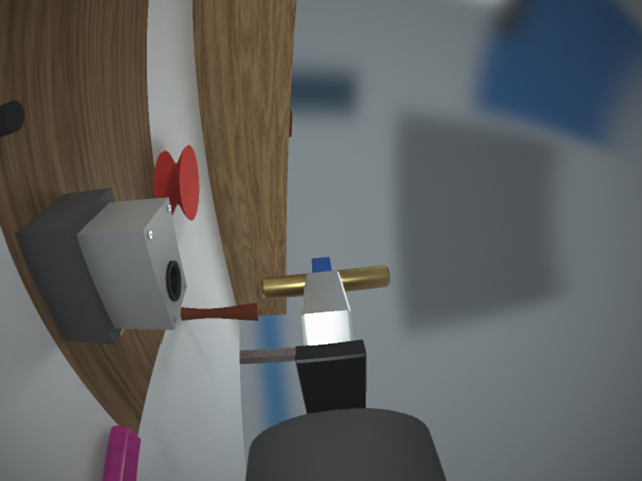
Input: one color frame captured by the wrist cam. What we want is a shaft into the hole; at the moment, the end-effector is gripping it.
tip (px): [262, 287]
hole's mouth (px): [175, 280]
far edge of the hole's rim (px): [179, 280]
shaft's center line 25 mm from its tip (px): [299, 284]
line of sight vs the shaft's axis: 78°
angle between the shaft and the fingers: 90°
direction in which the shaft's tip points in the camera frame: [-0.99, 0.10, -0.01]
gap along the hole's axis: 60.3 mm
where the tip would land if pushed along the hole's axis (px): [177, 291]
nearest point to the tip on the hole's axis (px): [261, 277]
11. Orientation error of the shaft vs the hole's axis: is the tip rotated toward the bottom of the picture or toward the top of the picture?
down
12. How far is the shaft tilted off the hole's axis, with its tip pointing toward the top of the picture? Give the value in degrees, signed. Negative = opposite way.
-2
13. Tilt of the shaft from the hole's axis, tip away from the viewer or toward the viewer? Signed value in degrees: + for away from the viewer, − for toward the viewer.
10
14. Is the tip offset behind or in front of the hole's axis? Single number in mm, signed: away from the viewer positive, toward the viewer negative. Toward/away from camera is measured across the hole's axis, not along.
3.1
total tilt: 10°
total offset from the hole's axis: 8.0 mm
